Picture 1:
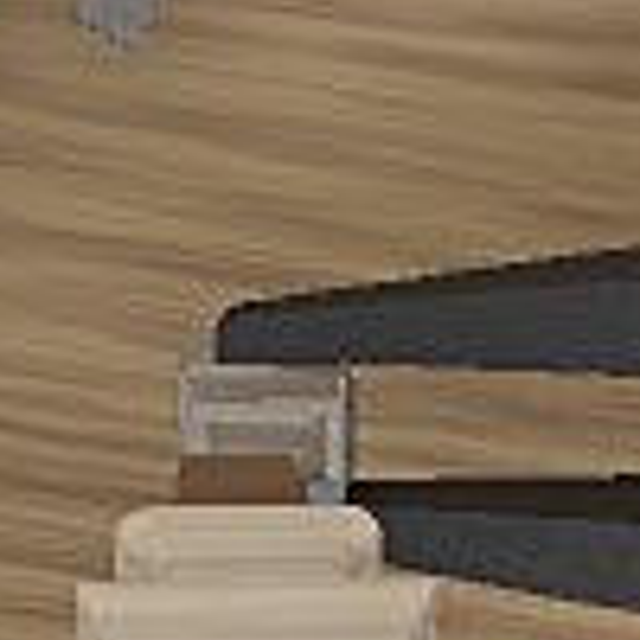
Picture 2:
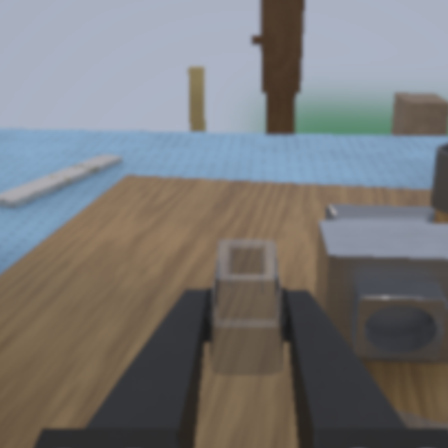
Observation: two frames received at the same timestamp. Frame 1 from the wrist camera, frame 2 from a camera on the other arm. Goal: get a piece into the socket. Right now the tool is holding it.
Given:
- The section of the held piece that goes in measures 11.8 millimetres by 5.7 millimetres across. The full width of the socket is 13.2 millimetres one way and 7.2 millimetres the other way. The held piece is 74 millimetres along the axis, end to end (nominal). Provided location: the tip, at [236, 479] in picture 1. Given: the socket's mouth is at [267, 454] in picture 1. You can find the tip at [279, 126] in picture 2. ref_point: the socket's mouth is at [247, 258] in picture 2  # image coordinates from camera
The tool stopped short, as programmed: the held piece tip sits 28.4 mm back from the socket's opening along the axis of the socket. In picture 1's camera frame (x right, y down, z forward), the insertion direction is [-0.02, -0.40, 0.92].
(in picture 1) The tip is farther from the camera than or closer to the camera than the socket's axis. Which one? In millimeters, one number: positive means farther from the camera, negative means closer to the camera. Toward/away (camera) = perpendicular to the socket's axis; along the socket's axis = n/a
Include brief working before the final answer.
Picture 1: tip at [236, 479], socket at [267, 454]
Picture 2: tip at [279, 126], socket at [247, 258]
Let g be the gap along the axis, d the offset away from picture 1's camera, and s the offset to the right in picture 1
s ≈ -3.6 mm
In picture 1 it looks 2.5 mm out along the axis: 0.31 g + 0.95 d + 0.02 s = 2.5
In picture 2 it looks 27.1 mm out along the axis: 0.89 g - 0.01 d - 0.45 s = 27.1
Solving: g = 28.6 mm, d = -6.6 mm
Answer: -6.6

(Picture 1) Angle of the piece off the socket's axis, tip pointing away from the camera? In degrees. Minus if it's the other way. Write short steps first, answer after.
If it were straight, the piece would be seen about 19° from end-on
It's seen about 20° from end-on
Its tail end leans 20 - 19 = 1° farther from the camera, so its tip points closer to the camera
Answer: -1
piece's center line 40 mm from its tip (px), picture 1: [252, 632]
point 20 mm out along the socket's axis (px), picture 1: [270, 510]
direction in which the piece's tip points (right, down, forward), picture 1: [-0.06, -0.41, 0.91]
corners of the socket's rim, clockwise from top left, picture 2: [231, 245], [262, 245], [264, 272], [229, 272]
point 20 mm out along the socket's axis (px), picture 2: [247, 171]
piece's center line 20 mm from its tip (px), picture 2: [281, 24]
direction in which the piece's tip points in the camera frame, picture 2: [0.00, 0.87, 0.49]
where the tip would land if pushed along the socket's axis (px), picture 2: [276, 251]
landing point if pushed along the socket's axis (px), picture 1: [236, 402]
